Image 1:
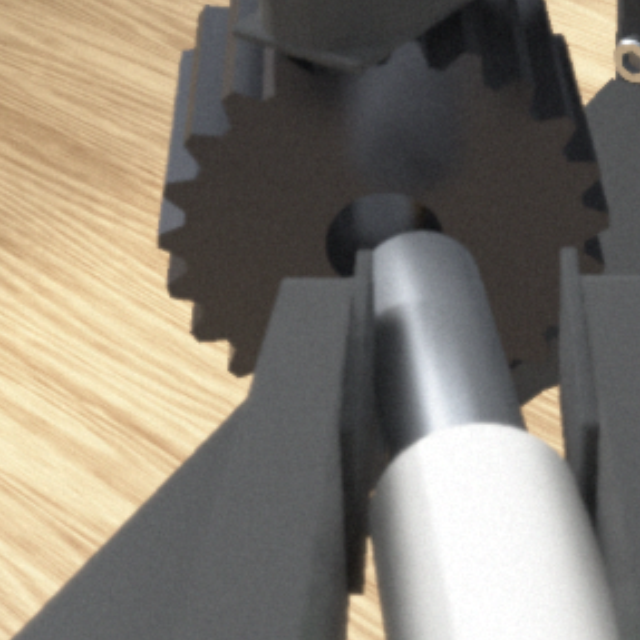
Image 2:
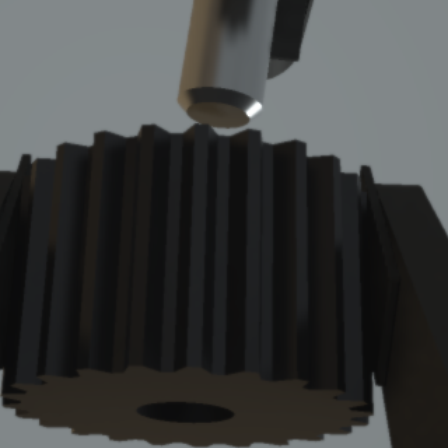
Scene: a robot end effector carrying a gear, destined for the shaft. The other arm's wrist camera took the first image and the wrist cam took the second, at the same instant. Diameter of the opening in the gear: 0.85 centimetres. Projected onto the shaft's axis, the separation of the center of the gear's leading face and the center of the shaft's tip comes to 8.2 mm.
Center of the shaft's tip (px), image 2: (218, 115)

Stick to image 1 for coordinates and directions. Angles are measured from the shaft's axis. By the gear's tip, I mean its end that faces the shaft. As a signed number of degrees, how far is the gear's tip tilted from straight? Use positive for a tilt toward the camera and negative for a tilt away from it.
-5.9°
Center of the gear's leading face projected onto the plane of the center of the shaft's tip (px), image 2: (204, 119)
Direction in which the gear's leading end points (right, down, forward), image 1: [0.05, 0.58, -0.81]
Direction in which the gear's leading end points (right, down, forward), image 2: [0.05, -0.92, 0.40]
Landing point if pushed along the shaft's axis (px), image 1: (396, 298)
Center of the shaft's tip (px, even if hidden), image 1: (416, 279)
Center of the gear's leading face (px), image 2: (192, 199)

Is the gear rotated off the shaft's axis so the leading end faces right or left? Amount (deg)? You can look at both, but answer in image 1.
Left, 4.8 deg
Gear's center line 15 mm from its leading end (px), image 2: (187, 357)

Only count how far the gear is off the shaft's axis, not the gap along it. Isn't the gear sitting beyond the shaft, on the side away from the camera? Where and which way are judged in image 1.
Yes

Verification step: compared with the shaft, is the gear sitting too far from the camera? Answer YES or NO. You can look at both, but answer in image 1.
YES
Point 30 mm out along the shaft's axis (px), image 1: (375, 110)
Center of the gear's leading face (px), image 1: (385, 244)

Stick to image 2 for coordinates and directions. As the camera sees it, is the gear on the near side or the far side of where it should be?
the far side

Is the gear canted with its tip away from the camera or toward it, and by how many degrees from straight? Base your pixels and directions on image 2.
Tip away from the camera, 4.3°
